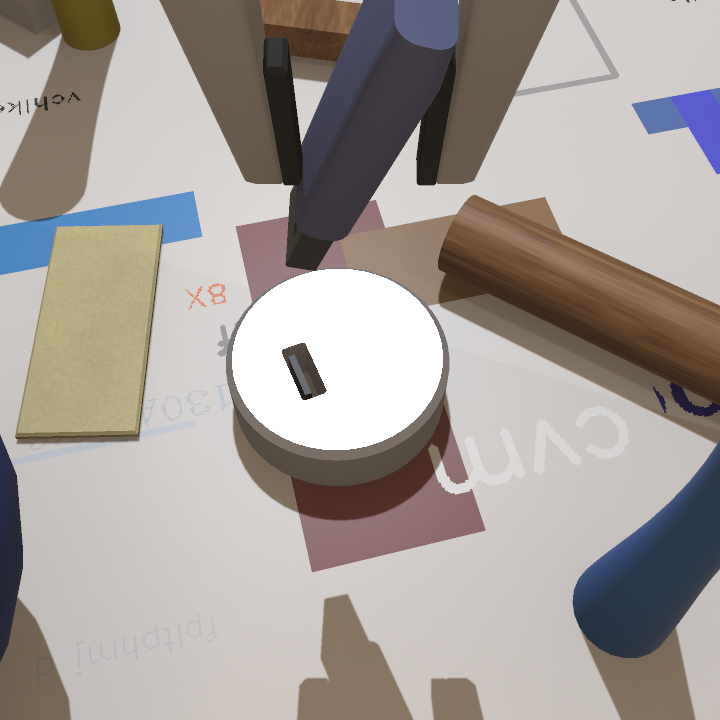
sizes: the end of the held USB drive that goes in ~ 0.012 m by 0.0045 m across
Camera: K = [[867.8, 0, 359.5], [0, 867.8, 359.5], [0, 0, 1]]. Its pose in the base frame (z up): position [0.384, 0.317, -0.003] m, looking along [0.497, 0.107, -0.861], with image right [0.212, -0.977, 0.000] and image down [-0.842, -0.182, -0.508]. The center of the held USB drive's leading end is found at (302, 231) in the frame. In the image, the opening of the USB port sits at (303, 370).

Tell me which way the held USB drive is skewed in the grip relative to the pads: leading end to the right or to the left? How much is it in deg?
left, 17 degrees
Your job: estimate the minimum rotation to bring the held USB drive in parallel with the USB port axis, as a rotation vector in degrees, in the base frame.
[-19, 7, 0]
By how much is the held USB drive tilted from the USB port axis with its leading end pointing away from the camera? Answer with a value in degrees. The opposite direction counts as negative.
+13
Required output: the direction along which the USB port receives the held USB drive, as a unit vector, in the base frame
[0.00, 0.00, -1.00]
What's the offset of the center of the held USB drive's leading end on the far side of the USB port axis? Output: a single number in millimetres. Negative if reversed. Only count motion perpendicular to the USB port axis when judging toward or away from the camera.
-7.3
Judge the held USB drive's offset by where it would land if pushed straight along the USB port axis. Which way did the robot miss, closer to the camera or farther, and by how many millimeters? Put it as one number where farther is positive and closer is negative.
-7.3 mm
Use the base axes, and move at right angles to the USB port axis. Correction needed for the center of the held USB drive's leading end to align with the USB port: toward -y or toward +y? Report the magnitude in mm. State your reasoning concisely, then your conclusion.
Move to the right ≈ -2.2 mm, along [0.32, -0.95, 0.00]
Move further from the camera ≈ 7.3 mm, along [0.95, 0.32, 0.00]
y: -2.2 × -0.95 + 7.3 × 0.32 = 4.4 mm
Answer: +y, 4.4 mm
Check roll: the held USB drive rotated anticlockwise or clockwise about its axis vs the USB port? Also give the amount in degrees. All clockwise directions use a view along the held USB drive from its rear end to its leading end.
clockwise, 23 degrees
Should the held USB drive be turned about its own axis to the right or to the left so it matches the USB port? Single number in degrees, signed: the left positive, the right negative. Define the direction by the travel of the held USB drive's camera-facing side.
-23
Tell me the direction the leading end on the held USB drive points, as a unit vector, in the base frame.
[0.12, 0.33, -0.94]
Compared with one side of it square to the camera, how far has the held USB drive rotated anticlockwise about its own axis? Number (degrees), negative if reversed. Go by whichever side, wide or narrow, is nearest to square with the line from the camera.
+21
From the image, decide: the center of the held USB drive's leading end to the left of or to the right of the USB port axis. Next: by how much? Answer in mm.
right, 2.2 mm
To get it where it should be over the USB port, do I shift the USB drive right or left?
left
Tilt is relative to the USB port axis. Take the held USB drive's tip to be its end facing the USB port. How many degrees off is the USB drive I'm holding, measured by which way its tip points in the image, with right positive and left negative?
-16°
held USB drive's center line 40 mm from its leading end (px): (393, 56)
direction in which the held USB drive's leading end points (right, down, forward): [-0.29, 0.31, 0.90]
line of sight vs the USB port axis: 30 degrees
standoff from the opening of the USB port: 52.5 mm
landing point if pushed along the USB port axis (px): (317, 402)
